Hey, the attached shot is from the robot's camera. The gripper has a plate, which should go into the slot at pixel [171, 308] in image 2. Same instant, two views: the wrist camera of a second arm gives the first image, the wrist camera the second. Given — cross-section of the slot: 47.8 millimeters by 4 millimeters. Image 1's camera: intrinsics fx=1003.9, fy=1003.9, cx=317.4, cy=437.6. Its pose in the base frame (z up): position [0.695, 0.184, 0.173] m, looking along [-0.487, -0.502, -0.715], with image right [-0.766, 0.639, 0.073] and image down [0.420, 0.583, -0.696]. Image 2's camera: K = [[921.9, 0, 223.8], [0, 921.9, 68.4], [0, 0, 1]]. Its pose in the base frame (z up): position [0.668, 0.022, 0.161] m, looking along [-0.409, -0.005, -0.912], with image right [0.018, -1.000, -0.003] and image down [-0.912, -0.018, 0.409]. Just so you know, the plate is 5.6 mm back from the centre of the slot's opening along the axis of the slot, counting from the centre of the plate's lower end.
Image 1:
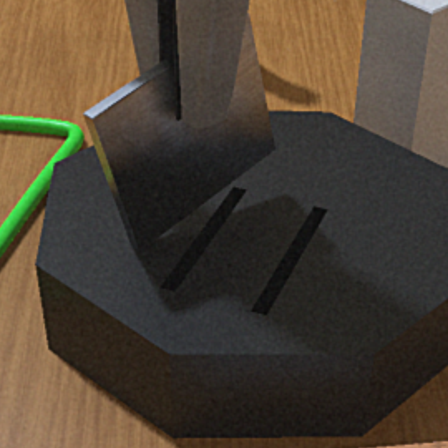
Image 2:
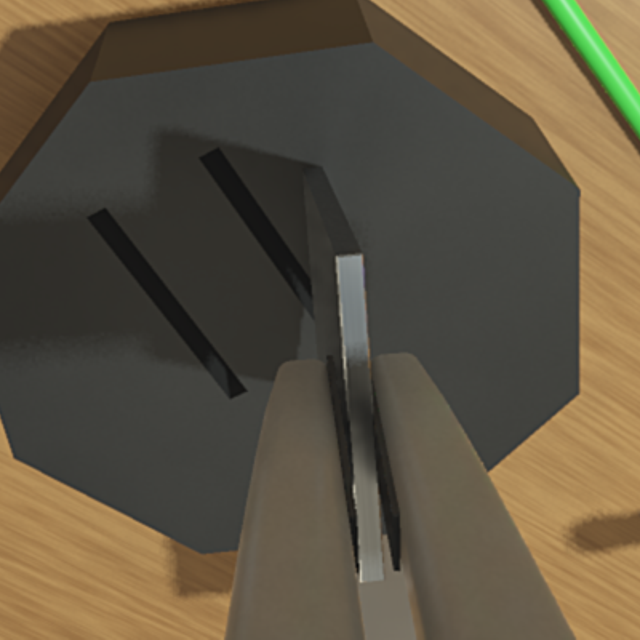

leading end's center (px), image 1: (205, 196)
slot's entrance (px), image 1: (291, 257)
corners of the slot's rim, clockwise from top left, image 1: (313, 206), (328, 209), (266, 315), (250, 311)
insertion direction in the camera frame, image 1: [-0.07, 0.70, 0.71]
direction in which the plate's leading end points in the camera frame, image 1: [0.13, 0.59, 0.80]
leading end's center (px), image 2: (322, 298)
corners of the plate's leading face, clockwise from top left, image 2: (302, 168), (322, 166), (341, 422), (322, 424)
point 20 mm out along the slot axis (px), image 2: (164, 389)
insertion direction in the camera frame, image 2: [0.00, -0.41, 0.91]
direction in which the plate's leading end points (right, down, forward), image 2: [-0.03, -0.18, 0.98]
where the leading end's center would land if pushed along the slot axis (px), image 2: (319, 278)
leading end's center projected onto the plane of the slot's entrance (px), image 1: (206, 215)
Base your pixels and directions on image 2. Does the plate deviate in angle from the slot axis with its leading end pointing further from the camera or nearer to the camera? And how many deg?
further, 14 degrees
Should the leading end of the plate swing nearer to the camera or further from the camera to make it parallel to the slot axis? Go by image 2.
nearer
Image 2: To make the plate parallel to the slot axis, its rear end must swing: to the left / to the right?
left
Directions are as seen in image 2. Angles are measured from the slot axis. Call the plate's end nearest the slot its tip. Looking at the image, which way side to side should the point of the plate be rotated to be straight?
Right
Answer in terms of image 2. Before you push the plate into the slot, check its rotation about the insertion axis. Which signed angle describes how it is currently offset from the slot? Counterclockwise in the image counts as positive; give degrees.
-26°
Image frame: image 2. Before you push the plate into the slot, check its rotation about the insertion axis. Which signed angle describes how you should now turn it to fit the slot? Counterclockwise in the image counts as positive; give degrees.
+26°
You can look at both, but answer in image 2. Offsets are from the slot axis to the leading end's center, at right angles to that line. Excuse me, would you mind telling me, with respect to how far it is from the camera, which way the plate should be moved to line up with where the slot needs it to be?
Farther from the camera
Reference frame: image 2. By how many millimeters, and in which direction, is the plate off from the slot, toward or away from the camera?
5.8 mm toward the camera
